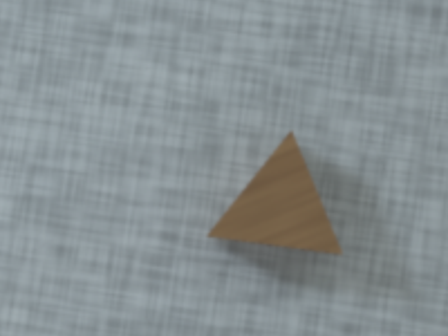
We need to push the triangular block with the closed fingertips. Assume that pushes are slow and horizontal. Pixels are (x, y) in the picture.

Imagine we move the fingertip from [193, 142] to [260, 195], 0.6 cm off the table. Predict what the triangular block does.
It slides along with almost no turn.
